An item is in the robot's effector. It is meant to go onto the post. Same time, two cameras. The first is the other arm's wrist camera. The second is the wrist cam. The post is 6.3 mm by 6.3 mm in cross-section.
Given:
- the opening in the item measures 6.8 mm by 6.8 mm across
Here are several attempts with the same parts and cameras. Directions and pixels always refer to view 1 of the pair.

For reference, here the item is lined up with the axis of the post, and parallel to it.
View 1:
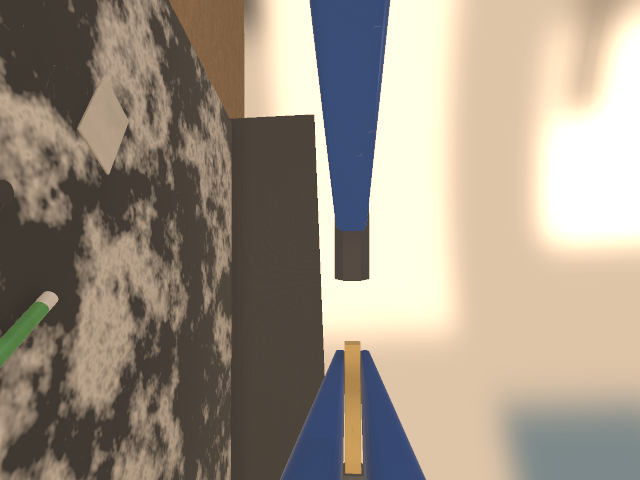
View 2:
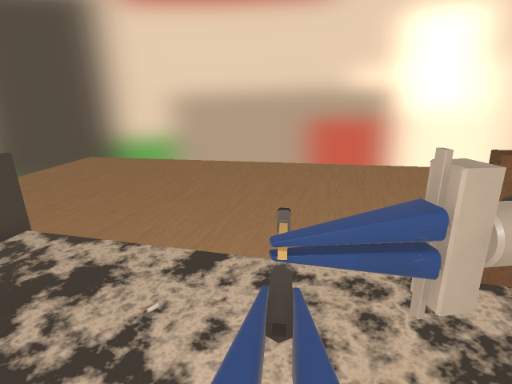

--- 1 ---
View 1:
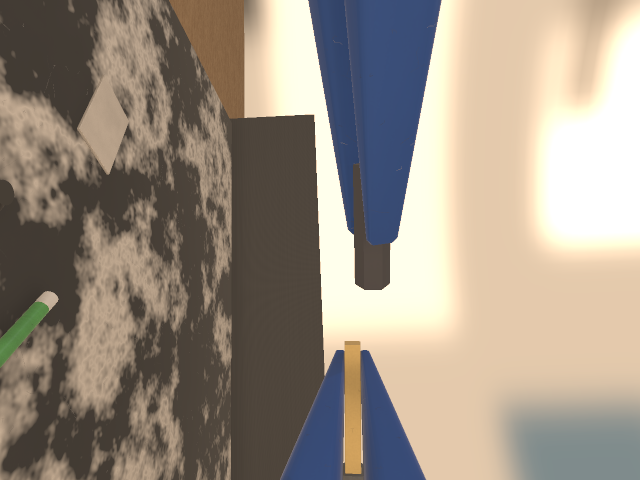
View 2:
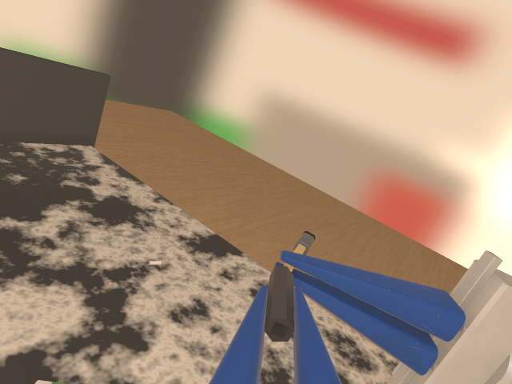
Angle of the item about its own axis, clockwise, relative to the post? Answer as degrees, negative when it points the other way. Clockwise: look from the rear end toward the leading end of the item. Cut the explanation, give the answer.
0
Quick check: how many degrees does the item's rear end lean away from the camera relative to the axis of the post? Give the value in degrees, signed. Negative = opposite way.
-15
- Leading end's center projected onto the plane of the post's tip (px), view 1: [372, 343]
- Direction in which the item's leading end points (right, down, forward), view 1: [0.04, 0.96, 0.27]
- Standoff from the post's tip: 23.6 mm

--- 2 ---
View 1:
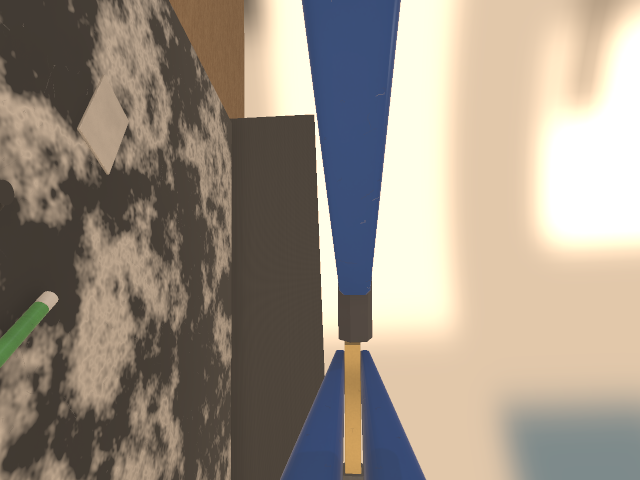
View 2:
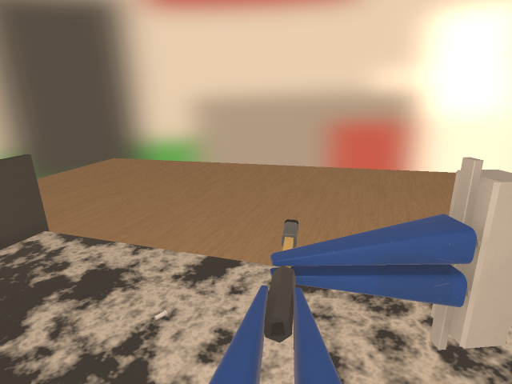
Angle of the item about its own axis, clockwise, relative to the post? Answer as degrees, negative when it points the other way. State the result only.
-13
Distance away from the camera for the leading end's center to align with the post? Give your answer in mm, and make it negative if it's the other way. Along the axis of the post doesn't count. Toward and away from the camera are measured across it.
0.6
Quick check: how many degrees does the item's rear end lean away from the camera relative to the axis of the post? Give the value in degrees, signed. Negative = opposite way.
0
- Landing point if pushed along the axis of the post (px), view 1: [355, 343]
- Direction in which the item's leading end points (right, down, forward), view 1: [0.01, 1.00, 0.01]
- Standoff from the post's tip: 1.9 mm

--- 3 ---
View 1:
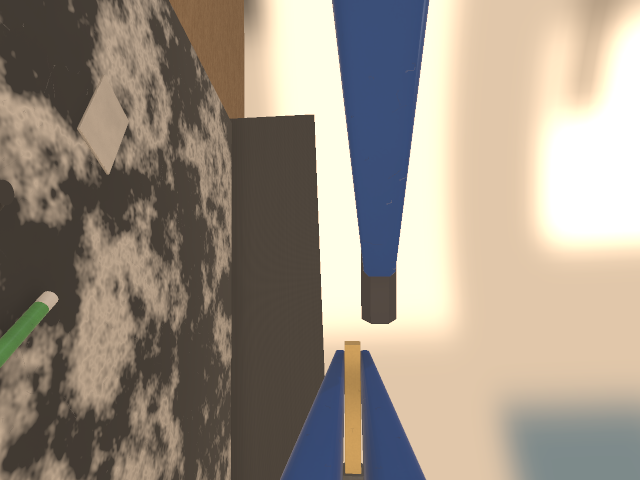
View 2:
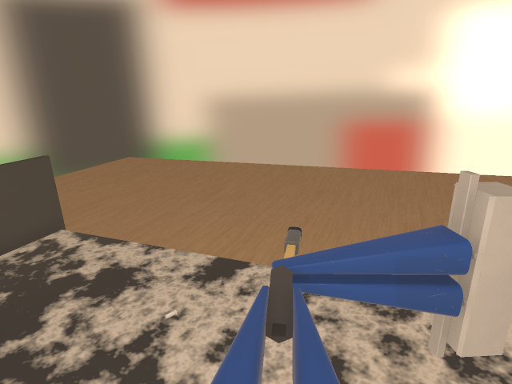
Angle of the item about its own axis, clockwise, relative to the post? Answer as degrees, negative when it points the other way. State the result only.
0
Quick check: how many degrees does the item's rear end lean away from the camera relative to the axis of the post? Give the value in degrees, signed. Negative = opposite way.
-6
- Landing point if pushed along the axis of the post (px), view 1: [379, 343]
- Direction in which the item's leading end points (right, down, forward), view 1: [0.02, 0.99, 0.11]
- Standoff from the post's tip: 9.5 mm
